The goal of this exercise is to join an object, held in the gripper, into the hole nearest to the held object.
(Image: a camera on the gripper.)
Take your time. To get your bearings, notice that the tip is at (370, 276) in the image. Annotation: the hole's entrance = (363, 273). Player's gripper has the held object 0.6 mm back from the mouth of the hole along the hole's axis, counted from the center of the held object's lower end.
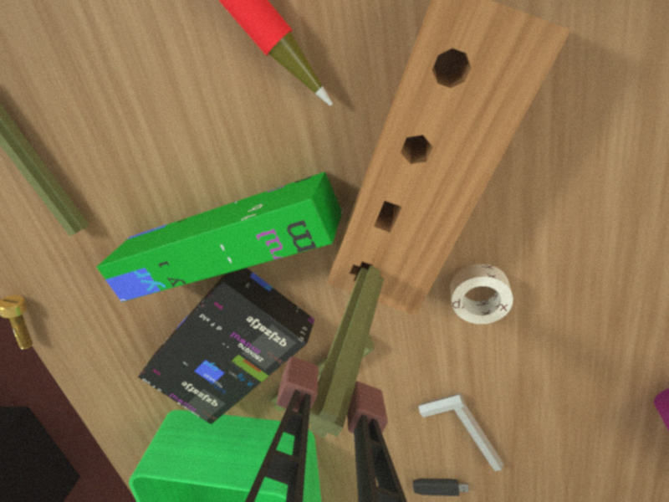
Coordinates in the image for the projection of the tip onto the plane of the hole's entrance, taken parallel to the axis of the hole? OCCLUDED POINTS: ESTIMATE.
(371, 276)

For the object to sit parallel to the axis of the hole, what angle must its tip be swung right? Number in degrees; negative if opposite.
-5

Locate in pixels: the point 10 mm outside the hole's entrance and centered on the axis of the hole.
(360, 285)

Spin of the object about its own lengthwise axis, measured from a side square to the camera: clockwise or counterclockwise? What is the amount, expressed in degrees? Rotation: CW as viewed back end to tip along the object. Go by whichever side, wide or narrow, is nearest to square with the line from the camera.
9° clockwise

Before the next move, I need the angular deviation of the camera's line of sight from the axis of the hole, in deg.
34

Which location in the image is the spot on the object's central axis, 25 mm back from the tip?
(360, 307)

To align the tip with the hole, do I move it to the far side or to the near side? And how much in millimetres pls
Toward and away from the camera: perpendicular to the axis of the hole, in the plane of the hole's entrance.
1 mm to the near side

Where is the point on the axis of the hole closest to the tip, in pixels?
(363, 274)

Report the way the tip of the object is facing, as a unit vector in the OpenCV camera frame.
[0.24, -0.47, 0.85]
